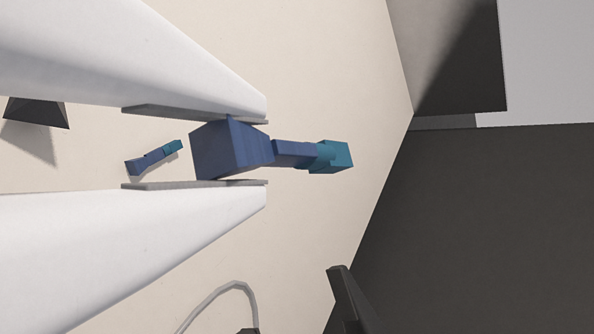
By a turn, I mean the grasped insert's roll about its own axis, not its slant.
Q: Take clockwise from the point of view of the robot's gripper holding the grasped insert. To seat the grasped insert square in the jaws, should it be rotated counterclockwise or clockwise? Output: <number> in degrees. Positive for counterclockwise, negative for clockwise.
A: -18

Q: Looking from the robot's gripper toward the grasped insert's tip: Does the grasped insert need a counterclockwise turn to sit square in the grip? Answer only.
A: no

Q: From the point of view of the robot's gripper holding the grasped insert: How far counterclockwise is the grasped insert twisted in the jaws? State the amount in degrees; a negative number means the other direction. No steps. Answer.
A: 18

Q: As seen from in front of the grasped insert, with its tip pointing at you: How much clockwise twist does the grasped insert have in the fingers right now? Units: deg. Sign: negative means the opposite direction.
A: 18
